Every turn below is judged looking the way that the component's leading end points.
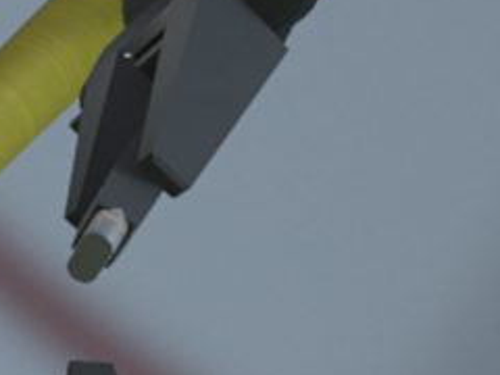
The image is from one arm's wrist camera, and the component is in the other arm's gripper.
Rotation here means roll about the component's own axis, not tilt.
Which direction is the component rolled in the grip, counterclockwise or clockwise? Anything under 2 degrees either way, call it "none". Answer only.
Clockwise
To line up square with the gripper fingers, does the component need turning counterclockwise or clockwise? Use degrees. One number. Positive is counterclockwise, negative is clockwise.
19
